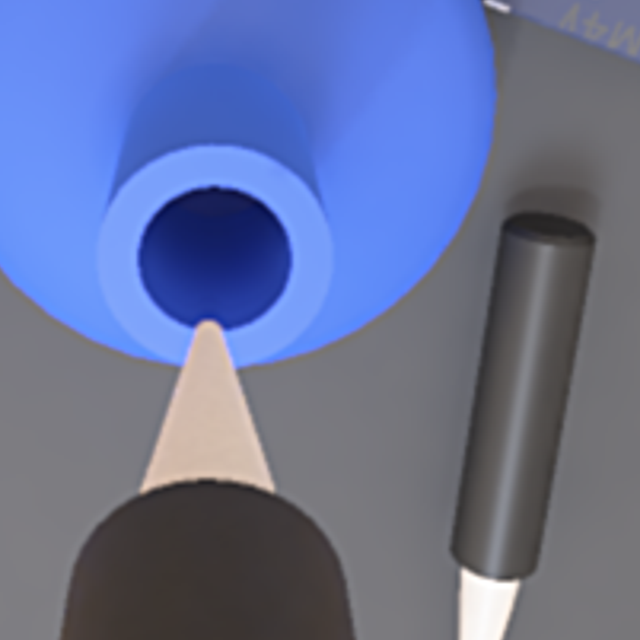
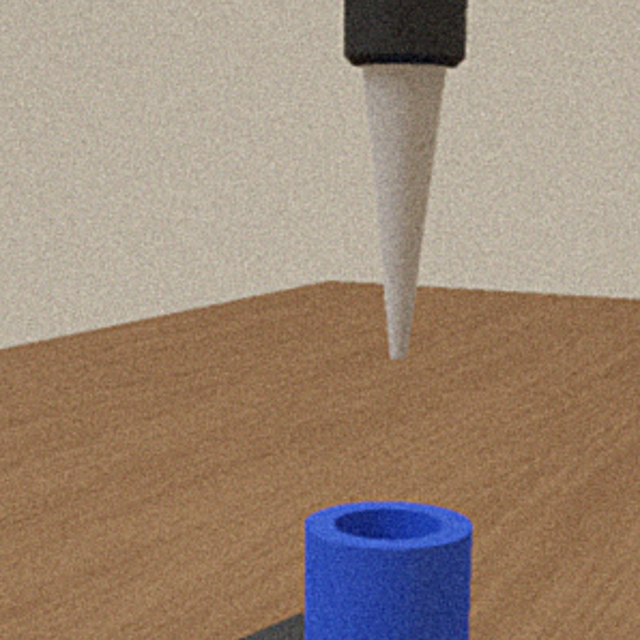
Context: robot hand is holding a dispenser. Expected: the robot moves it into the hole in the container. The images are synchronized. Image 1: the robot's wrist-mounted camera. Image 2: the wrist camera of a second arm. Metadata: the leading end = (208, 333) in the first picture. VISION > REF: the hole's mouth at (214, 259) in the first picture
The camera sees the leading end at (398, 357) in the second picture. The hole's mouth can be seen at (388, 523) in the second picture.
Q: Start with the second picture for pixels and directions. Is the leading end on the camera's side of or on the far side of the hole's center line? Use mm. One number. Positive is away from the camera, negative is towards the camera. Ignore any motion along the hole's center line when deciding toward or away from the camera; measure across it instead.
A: 1
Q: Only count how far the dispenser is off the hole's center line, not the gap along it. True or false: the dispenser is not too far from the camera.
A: False
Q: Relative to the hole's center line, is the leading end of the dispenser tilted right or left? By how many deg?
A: 0°
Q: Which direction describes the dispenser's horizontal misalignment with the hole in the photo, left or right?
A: Right
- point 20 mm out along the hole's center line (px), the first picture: (214, 354)
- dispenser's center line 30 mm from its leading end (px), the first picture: (207, 563)
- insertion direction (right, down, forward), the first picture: [0.00, -0.27, 0.96]
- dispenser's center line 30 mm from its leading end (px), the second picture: (404, 91)
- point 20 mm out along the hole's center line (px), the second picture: (391, 359)
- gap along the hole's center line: 20 mm
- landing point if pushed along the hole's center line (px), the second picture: (395, 520)
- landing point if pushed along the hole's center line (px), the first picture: (209, 242)
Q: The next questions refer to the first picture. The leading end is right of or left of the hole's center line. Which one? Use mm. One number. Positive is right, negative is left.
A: 0
